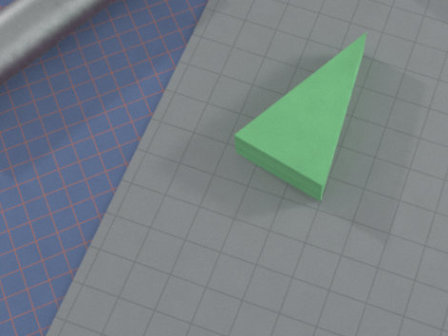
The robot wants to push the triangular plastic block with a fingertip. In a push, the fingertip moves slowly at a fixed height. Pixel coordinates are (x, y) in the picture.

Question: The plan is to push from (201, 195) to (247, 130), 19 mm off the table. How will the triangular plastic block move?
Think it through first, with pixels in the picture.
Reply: In the picture, it goes mostly up.
The center of mass is at (308, 124).
The push's line passes left of the center of mass.
Pushing up, left of the center of mass, turns it clockwise.
Answer: It slides, and turns clockwise by about 15° (seen from above).
